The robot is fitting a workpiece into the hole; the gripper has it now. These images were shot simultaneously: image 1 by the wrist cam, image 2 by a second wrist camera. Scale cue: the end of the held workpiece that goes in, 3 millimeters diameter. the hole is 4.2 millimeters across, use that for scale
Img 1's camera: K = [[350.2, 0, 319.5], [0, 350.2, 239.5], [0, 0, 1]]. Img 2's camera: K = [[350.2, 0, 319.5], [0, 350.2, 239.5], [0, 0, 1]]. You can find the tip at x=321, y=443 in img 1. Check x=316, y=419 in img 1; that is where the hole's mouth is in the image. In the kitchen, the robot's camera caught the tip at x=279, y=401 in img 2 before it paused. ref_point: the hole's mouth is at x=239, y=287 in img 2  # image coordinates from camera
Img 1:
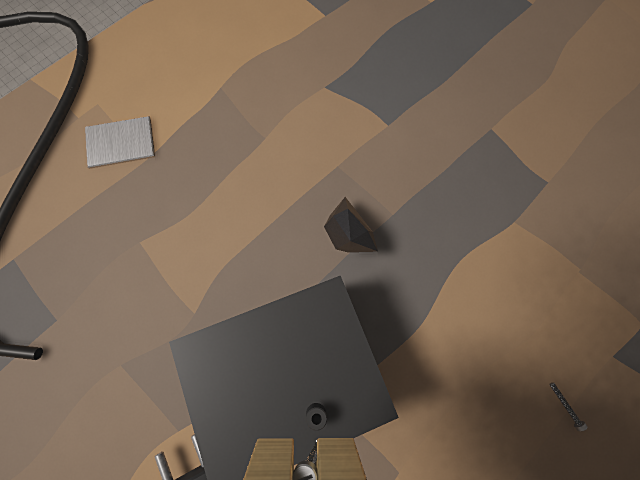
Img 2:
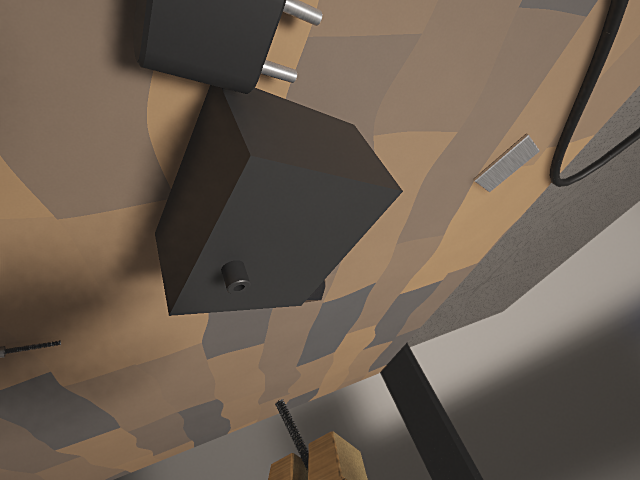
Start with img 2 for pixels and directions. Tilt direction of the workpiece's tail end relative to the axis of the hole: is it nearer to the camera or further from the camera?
nearer

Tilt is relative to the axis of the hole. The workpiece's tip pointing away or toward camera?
away

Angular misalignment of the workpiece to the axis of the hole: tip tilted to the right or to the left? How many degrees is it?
8 deg left

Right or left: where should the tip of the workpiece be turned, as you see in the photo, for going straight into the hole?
right

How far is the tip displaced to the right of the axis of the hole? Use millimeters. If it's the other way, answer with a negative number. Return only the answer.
1.4

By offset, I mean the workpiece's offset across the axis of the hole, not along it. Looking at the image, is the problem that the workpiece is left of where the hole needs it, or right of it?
It's right of it.

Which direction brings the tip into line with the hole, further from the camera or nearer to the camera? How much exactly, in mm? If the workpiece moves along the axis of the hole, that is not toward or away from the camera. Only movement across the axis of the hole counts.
2.2 mm nearer

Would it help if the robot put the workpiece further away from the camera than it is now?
No
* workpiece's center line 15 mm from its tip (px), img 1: x=312, y=461
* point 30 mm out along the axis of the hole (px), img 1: x=319, y=441
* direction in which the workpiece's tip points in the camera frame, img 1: [0.14, 0.26, 0.96]
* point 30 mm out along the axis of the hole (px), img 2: x=263, y=367
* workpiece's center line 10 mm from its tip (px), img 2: x=294, y=432
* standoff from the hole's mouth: 41.0 mm
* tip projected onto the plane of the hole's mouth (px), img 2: x=243, y=289
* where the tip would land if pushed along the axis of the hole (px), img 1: x=317, y=412

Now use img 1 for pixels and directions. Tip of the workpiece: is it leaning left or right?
Right.

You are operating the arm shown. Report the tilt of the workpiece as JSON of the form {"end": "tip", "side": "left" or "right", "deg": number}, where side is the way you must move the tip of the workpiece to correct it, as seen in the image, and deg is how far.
{"end": "tip", "side": "left", "deg": 10}

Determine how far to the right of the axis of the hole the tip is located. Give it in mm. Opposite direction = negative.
0.2
